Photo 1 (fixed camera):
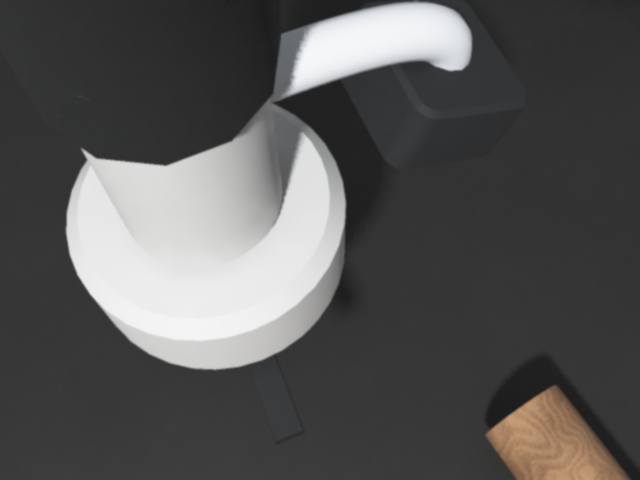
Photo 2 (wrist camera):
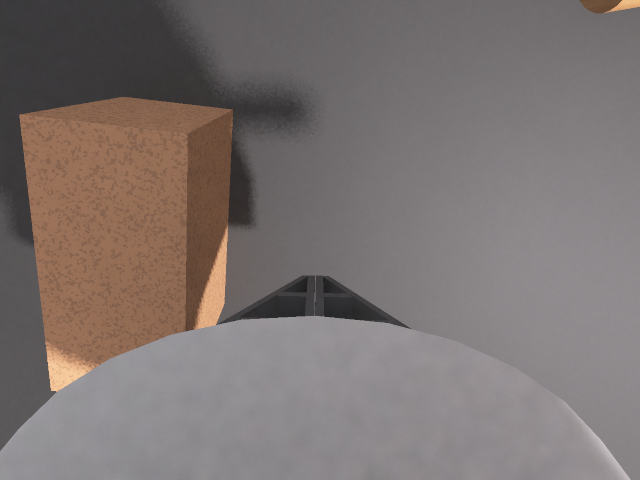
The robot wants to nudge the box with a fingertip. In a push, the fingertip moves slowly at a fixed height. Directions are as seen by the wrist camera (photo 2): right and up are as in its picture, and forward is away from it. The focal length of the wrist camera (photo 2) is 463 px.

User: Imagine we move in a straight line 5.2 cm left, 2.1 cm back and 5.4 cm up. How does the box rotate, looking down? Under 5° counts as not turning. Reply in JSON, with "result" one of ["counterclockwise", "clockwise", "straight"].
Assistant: {"result": "counterclockwise"}
